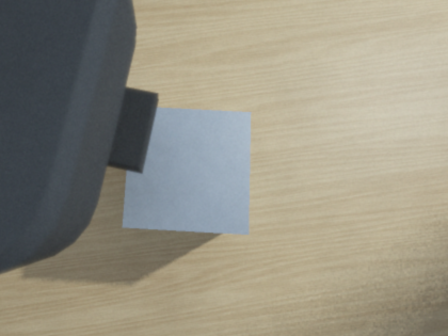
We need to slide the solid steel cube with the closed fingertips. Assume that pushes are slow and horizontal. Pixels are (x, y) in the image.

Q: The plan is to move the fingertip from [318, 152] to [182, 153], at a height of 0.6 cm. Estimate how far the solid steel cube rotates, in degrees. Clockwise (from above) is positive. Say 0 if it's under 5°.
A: -22
